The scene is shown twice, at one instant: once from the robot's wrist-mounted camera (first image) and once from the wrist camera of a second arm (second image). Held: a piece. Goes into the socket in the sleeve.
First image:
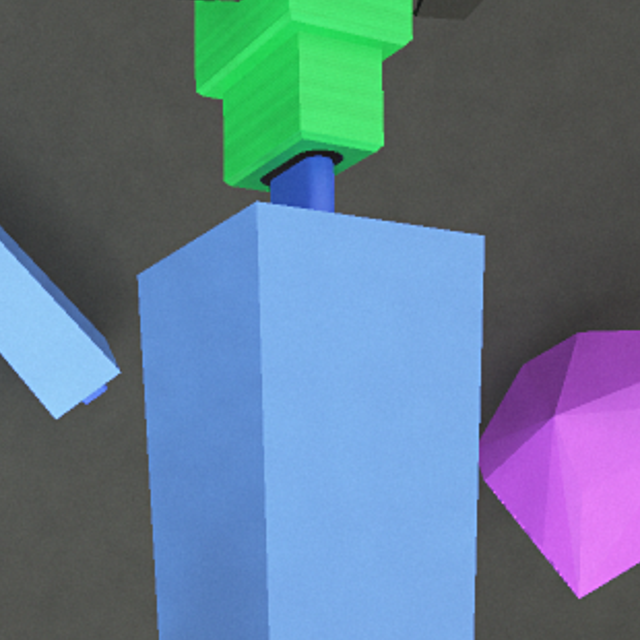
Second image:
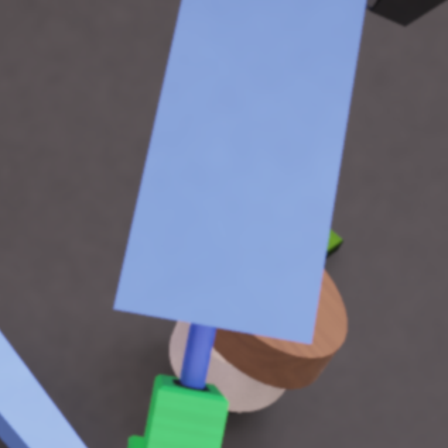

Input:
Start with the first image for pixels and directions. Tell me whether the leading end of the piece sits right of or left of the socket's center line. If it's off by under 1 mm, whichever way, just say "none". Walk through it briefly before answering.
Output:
Tip at (300, 171), socket at (301, 169)
Gap along the axis ≈ 0.2 mm
Pushed straight in, it lands at (300, 169)
Its miss has a component of 0.2 px left
Scale that way ≈ 14.34 px/mm
Offset = 0.2 / 14.34 = 0.0 mm
Final answer: none
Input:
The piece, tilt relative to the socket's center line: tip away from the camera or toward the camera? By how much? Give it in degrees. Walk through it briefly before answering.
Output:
If it were straight, the piece would be seen about 71° from end-on
It's seen about 71° from end-on
Its back end leans 71 - 71 = 0°
Final answer: 0°
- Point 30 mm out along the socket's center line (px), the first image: (309, 600)
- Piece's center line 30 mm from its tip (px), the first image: (308, 602)
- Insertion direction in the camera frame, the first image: [-0.02, -1.00, 0.08]
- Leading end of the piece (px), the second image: (191, 383)
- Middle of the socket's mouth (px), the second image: (190, 385)
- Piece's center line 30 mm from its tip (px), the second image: (252, 68)
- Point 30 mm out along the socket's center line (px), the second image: (251, 70)
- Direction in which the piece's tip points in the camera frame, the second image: [-0.17, 0.98, 0.11]
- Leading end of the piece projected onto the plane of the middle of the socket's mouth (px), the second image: (191, 385)
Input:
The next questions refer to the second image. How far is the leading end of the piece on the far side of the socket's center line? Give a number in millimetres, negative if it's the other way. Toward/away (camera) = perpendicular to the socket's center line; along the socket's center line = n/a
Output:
-0.1
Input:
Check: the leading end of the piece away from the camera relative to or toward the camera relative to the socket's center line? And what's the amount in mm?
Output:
Toward, 0.1 mm
